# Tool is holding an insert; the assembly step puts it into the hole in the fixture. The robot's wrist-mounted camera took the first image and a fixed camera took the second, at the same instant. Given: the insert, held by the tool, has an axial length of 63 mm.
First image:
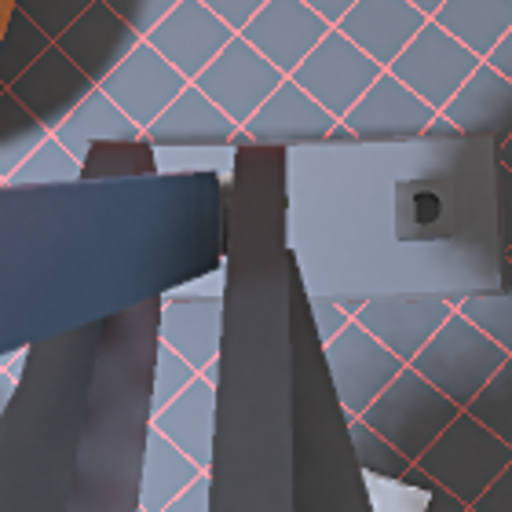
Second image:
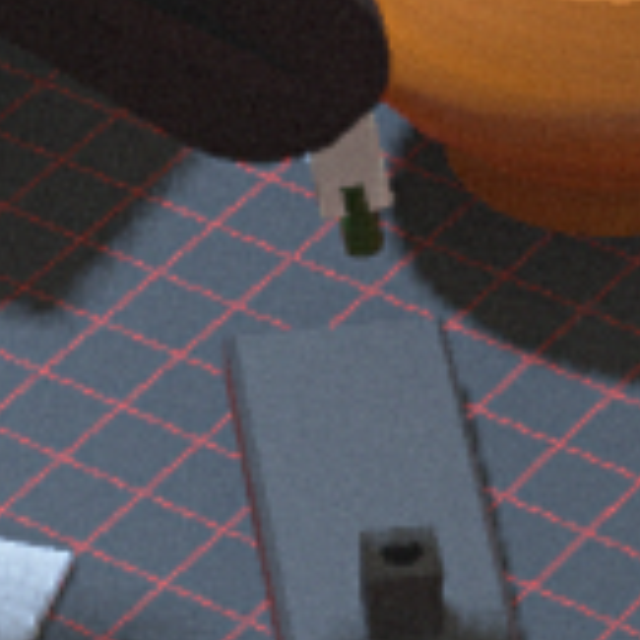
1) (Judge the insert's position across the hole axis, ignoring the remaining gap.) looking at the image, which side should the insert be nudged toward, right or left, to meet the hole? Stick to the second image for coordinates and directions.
right

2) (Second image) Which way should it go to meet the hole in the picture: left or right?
Right

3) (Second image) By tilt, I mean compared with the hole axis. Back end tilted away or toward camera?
away

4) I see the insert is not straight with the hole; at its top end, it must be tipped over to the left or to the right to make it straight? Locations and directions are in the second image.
It must be tipped to the right.

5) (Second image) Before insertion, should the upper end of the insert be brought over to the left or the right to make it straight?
right

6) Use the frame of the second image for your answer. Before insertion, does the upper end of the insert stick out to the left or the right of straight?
left

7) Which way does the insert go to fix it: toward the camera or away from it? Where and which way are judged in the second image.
Toward the camera, 15 mm.

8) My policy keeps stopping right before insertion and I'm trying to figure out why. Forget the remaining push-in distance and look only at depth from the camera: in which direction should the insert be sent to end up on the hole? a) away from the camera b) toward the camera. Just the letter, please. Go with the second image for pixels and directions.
b

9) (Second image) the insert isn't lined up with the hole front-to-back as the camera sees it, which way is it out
back, away from the camera
